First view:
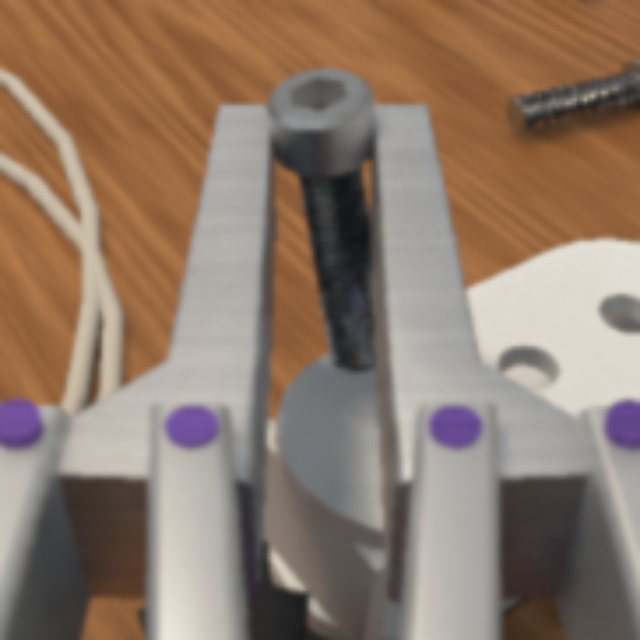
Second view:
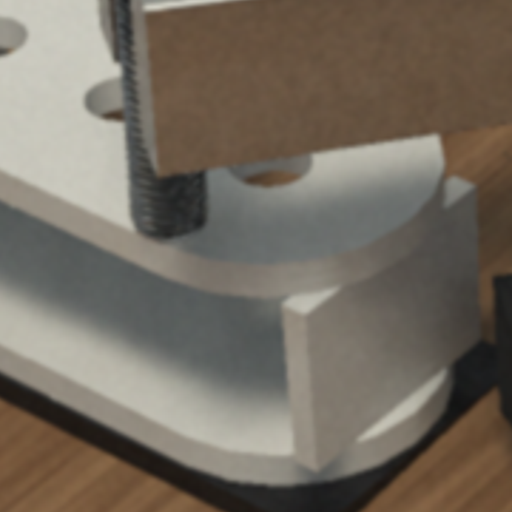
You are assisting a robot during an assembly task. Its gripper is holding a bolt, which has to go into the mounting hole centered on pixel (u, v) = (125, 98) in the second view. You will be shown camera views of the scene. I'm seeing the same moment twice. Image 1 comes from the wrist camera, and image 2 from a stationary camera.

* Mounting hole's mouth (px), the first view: (529, 367)
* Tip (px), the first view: (358, 354)
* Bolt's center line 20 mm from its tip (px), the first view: (341, 243)
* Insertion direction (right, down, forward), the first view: [-0.07, 0.85, 0.53]
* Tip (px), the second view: (169, 216)
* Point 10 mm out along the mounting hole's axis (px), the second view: (116, 18)
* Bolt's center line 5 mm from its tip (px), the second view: (167, 181)
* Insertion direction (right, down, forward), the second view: [-0.03, 0.79, 0.61]
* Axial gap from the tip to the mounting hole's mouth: 0.1 cm
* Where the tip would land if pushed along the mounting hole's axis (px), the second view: (170, 223)
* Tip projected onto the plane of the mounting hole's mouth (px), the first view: (358, 358)
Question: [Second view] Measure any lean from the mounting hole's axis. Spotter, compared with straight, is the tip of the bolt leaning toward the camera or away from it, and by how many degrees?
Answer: Away from the camera, 10.9°
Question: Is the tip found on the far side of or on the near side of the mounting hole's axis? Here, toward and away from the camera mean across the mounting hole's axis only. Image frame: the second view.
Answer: Near side
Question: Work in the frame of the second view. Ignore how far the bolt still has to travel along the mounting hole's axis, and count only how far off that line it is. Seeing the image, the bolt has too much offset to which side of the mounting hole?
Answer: The right
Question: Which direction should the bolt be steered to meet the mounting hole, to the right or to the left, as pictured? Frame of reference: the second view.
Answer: It should be steered to the left.
